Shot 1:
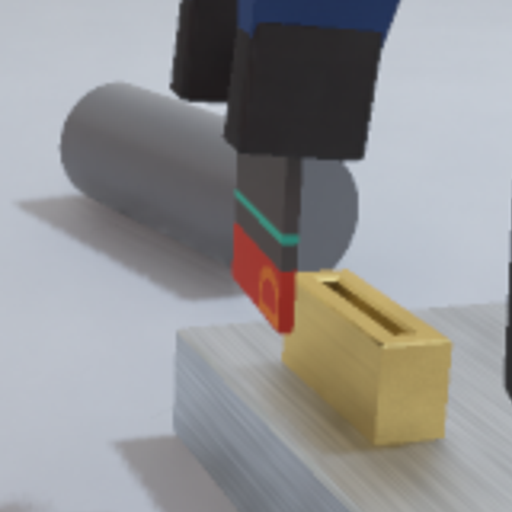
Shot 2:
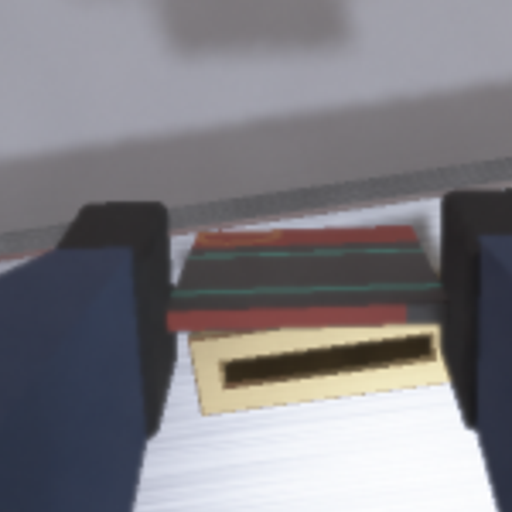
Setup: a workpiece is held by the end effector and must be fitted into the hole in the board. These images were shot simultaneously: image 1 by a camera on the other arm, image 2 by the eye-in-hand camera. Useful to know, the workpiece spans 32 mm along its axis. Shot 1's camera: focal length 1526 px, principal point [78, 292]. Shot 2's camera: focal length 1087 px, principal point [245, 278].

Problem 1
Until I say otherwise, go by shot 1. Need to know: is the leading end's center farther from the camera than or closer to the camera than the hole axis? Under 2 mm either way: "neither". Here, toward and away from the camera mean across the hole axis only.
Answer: closer
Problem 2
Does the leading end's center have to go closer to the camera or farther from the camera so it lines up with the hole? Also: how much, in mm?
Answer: 6.8 mm farther
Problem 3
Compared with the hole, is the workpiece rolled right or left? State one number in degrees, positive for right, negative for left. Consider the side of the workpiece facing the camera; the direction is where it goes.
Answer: -7
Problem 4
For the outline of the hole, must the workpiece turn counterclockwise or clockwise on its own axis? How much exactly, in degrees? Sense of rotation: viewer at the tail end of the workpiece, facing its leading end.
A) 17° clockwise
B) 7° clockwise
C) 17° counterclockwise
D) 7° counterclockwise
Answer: D
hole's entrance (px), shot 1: [364, 303]
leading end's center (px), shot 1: [261, 304]
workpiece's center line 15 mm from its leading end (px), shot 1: [266, 196]
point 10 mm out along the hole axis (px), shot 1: [369, 233]
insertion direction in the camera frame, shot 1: [-0.01, 0.95, 0.31]
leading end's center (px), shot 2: [304, 237]
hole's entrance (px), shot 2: [326, 361]
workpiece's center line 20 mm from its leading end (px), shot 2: [305, 281]
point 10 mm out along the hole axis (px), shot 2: [329, 391]
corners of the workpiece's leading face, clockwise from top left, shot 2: [197, 231], [410, 224], [411, 242], [198, 249]
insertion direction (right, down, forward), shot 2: [0.05, -0.25, 0.97]
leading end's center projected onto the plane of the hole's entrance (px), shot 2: [304, 234]
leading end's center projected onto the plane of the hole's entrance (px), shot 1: [260, 313]
